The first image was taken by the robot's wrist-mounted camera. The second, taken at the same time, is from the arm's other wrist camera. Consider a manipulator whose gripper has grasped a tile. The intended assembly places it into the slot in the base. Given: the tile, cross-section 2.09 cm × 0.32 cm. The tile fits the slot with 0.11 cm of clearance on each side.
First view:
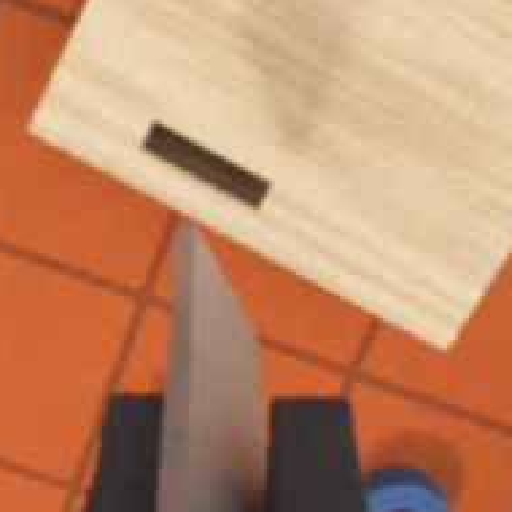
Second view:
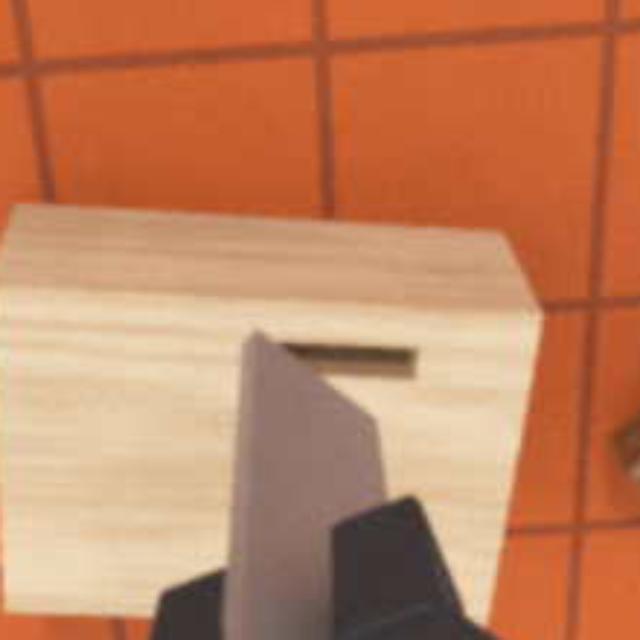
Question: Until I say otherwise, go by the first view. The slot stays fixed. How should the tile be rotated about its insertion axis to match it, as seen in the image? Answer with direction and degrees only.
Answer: counterclockwise 34 degrees

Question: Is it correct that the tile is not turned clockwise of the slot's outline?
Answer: No

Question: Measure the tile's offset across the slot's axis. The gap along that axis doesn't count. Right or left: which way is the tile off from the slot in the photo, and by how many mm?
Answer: Right, 2.5 mm

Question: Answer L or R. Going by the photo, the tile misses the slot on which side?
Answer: R

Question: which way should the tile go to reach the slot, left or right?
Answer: left

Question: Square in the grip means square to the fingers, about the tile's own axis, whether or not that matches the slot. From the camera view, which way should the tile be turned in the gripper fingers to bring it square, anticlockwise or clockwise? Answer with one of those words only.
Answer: clockwise

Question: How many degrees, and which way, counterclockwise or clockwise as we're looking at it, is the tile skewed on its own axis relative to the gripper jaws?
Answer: 28 degrees counterclockwise

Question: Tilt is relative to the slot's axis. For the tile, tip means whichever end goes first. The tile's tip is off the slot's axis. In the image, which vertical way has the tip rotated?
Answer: Up

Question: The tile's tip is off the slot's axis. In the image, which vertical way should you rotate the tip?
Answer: Down

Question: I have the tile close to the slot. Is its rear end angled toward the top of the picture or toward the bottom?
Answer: Bottom

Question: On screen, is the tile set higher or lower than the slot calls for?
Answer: lower
